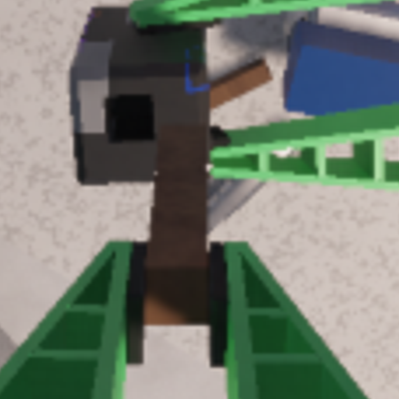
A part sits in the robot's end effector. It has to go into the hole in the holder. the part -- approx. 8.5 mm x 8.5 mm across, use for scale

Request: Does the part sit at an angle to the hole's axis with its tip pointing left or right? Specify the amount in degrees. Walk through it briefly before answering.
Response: Tip at [183, 147]
50 mm back along its center line: [178, 255]
If it were straight, that would be at [182, 255]
The difference has a component of 3.4 px left
At about 6.86 px/mm, that's 3.4 / 6.86 = 0.5 mm
Its back end leans asin(0.5 / 50) = 1° that way, so its tip points right
So: 1° right
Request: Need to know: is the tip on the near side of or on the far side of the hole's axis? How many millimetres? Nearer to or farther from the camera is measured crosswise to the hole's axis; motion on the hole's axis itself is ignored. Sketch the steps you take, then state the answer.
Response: Tip at [183, 147], hole at [129, 118]
Gap along the axis ≈ 17.9 mm
Pushed straight in, it lands at [183, 118]
Its miss has a component of 4.8 px to the near side
Scale that way ≈ 4.88 px/mm
Offset = 4.8 / 4.88 = 1.0 mm
So: 1.0 mm to the near side
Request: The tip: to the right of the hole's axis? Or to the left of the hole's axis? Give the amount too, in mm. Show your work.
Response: Tip at [183, 147], hole at [129, 118]
Gap along the axis ≈ 17.9 mm
Pushed straight in, it lands at [183, 118]
Its miss has a component of 54.6 px right
Scale that way ≈ 5.09 px/mm
Offset = 54.6 / 5.09 = 10.7 mm
So: 10.7 mm right
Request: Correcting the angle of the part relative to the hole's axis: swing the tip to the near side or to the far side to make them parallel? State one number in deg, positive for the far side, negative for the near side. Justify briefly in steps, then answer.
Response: Tip at [183, 147]
50 mm back along its center line: [178, 255]
If it were straight, that would be at [182, 255]
The difference has a component of 0.3 px to the near side
At about 6.3 px/mm, that's 0.3 / 6.3 = 0.0 mm
Its back end leans asin(0.0 / 50) = 0° that way
So: 0
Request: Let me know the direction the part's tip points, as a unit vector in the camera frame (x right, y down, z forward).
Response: [0.01, -0.37, 0.93]
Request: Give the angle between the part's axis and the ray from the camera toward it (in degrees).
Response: 18
